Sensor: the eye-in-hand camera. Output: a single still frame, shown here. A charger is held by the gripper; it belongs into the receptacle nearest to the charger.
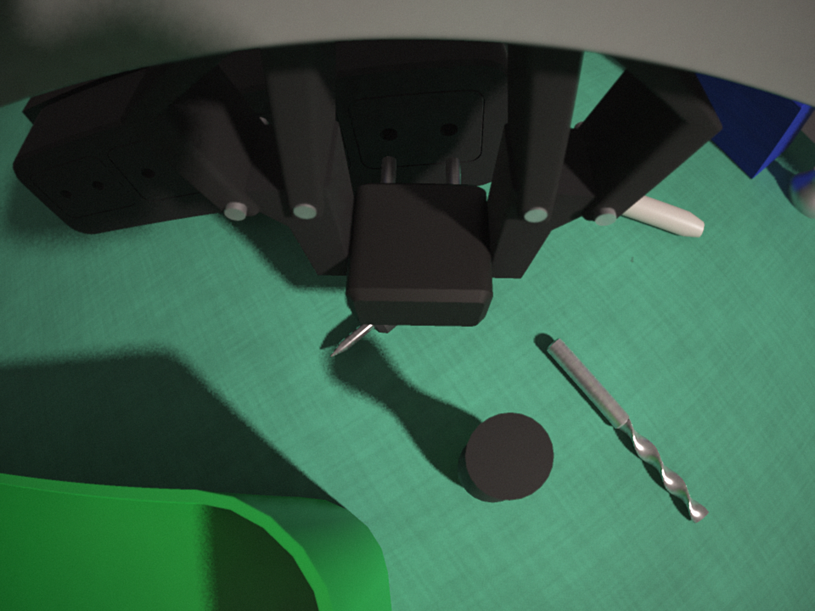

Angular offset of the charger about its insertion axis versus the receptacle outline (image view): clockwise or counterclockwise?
clockwise
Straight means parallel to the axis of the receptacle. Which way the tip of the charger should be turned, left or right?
It should be turned to the left.
